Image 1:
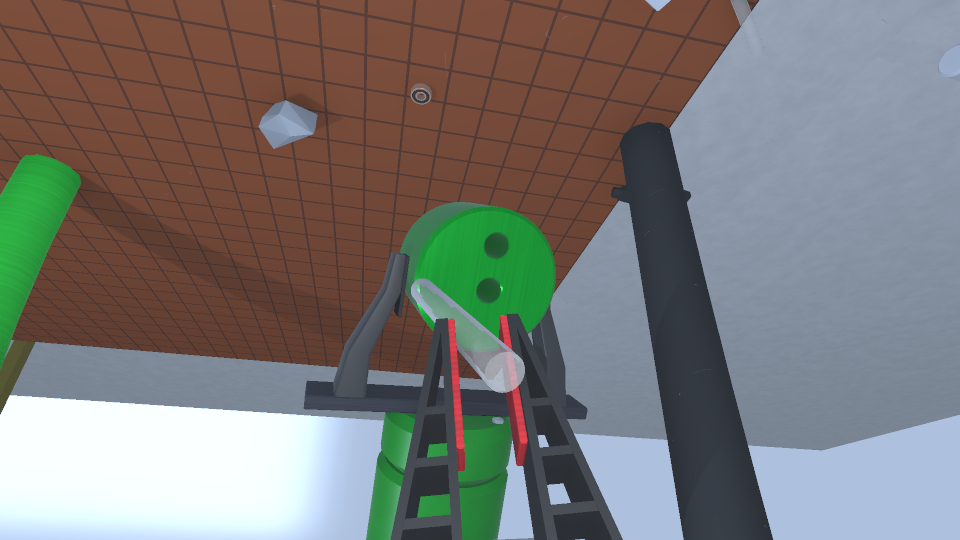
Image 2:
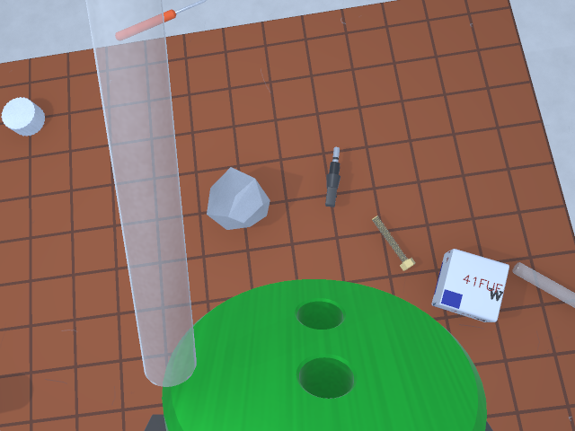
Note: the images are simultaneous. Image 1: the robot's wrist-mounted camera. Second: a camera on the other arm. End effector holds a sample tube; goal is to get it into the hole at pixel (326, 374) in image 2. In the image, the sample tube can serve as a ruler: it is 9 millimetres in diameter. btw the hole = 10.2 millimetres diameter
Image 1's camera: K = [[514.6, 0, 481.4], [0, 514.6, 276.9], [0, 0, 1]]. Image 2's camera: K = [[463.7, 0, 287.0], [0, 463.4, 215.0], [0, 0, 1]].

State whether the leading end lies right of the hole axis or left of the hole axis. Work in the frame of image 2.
left
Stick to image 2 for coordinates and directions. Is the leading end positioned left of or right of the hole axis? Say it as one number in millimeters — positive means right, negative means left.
-28
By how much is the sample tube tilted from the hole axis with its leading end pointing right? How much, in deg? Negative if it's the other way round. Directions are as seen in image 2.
-1
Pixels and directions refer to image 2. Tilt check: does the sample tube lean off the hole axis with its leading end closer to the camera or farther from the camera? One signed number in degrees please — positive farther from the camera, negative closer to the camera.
-1
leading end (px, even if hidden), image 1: [422, 289]
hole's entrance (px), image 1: [489, 290]
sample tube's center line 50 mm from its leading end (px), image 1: [454, 321]
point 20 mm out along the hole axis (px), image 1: [505, 301]
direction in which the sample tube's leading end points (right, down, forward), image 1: [-0.30, -0.17, 0.94]
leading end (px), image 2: [171, 369]
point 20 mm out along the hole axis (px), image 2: [330, 284]
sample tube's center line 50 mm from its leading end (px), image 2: [135, 81]
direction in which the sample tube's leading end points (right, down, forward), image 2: [-0.01, 0.91, 0.42]
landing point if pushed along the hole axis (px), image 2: [173, 383]
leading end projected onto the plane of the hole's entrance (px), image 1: [420, 288]
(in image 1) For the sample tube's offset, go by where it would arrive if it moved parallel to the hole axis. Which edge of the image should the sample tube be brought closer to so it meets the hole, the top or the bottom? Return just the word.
bottom
